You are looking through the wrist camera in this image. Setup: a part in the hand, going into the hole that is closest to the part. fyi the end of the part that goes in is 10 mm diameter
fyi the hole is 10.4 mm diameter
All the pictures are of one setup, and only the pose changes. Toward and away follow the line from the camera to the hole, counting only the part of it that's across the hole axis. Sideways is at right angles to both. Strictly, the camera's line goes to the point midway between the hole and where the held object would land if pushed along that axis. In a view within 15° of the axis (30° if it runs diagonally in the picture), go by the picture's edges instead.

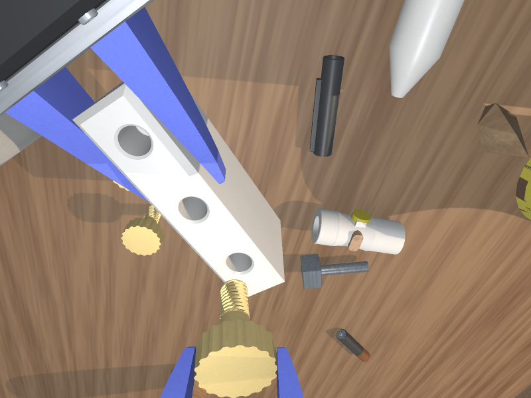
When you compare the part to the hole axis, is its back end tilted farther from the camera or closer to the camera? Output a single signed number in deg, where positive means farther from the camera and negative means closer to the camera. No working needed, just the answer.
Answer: -4
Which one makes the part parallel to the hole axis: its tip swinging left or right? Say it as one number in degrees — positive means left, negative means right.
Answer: -5
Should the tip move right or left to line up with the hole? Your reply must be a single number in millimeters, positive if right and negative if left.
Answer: 1.1
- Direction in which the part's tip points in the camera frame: [-0.10, -0.49, 0.86]

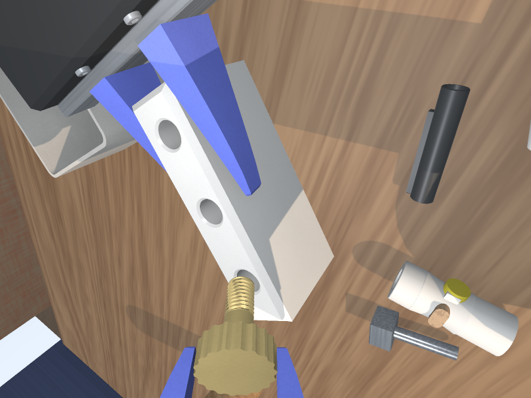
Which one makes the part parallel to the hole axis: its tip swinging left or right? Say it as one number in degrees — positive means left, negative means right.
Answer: -28
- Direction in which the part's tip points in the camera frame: [-0.01, -0.55, 0.84]

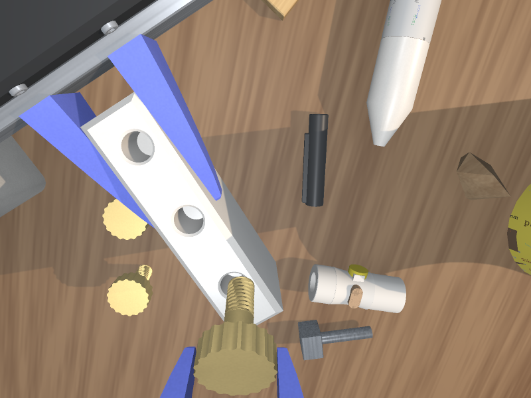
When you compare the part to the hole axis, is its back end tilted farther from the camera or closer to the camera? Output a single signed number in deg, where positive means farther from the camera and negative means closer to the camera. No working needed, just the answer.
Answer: 18
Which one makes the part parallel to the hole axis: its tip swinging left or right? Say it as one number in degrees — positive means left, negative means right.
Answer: 0
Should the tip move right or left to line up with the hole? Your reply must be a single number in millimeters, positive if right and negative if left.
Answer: -2.6
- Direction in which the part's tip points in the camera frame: [-0.01, -0.55, 0.84]

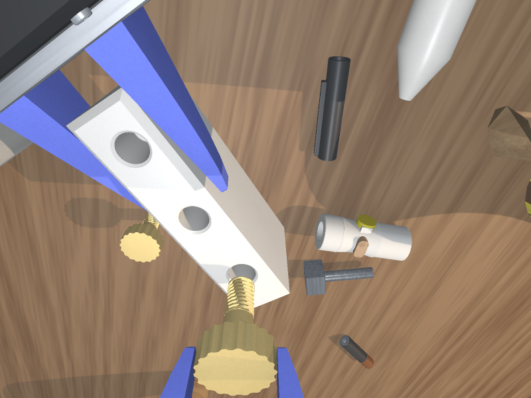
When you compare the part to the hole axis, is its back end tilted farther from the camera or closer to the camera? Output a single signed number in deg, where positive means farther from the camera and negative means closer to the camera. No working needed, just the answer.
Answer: 0
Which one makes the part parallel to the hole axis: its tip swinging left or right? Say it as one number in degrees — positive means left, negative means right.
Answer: 0
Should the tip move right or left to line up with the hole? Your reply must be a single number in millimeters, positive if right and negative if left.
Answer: 0.0
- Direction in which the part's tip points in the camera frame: [-0.01, -0.55, 0.84]

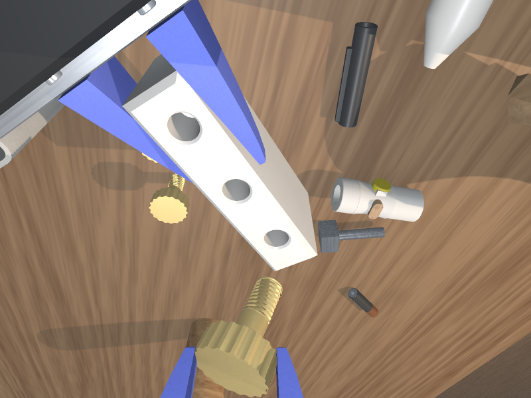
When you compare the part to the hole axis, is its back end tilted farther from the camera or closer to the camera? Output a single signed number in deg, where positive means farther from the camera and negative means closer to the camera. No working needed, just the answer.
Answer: -4
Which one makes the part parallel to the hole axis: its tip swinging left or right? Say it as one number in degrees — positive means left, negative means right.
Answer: 21
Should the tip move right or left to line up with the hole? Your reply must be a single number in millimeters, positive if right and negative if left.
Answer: 2.9
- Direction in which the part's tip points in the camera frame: [0.36, -0.57, 0.74]

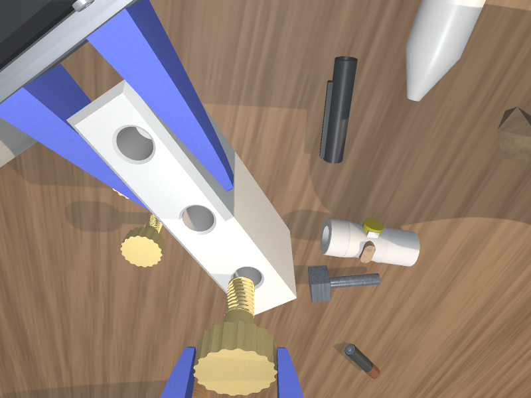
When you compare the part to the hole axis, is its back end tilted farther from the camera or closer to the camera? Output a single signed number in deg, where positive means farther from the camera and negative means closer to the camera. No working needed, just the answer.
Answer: 1
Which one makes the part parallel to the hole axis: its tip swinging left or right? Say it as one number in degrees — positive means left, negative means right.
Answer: 0
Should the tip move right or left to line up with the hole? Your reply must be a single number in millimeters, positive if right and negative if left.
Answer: 2.1
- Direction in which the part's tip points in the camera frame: [-0.01, -0.55, 0.84]

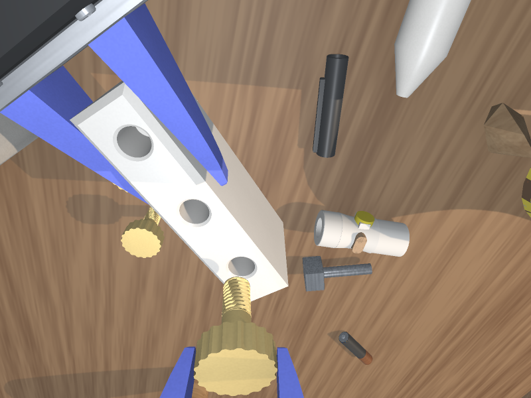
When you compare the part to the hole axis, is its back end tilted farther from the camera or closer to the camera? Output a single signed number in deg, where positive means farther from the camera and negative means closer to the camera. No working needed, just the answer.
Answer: -1
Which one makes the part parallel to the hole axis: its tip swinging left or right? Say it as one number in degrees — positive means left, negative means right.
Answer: -3
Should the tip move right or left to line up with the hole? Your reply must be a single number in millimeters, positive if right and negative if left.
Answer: 1.3
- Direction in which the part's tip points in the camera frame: [-0.06, -0.54, 0.84]

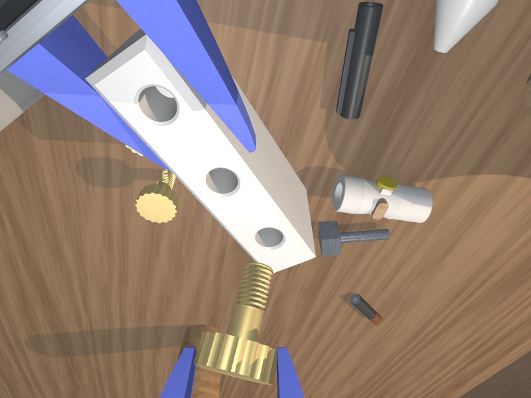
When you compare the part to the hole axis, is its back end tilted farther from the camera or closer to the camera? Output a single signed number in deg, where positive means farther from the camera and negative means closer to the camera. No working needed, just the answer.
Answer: 19
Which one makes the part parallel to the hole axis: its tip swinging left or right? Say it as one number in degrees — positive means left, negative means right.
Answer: 13
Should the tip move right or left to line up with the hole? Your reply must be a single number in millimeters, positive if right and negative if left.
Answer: 3.3
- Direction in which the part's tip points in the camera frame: [0.23, -0.84, 0.50]
